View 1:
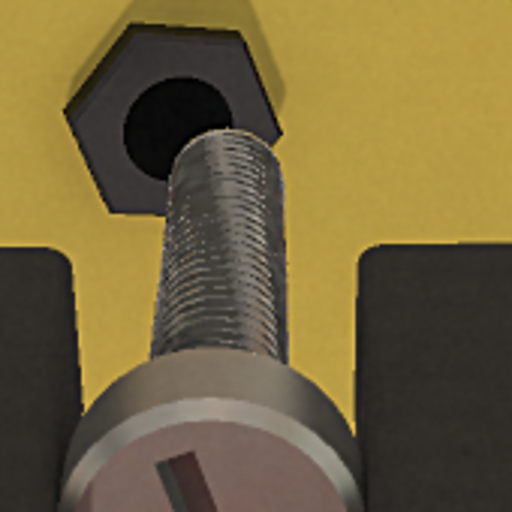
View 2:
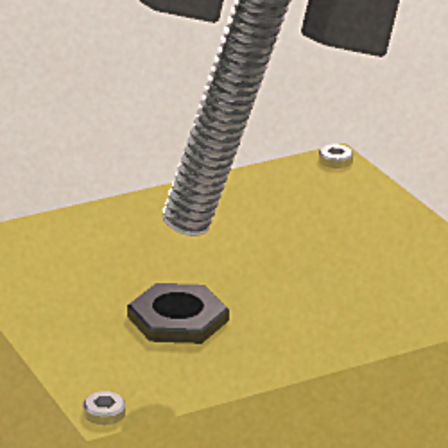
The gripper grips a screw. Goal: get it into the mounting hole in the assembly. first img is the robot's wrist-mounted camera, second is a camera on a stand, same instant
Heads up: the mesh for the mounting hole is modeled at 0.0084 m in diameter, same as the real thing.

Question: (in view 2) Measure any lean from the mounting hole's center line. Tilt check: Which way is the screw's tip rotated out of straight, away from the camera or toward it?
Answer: The tip is rotated 3° away from the camera.
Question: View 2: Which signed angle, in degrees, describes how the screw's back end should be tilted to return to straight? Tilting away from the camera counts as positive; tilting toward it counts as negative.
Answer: +3°
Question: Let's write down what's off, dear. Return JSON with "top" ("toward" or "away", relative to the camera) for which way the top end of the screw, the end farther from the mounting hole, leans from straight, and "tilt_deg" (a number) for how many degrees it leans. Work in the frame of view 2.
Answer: {"top": "toward", "tilt_deg": 3}
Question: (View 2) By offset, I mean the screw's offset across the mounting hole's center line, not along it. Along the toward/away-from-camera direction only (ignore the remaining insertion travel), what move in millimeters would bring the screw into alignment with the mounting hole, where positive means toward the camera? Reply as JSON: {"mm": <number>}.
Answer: {"mm": -2.9}
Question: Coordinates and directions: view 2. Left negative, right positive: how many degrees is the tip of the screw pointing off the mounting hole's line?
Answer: -15°
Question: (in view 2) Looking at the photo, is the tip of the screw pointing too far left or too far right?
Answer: It's pointing too far left.
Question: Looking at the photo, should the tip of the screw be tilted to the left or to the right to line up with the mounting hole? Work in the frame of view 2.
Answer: To the right.
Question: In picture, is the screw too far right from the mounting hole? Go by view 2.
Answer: Yes
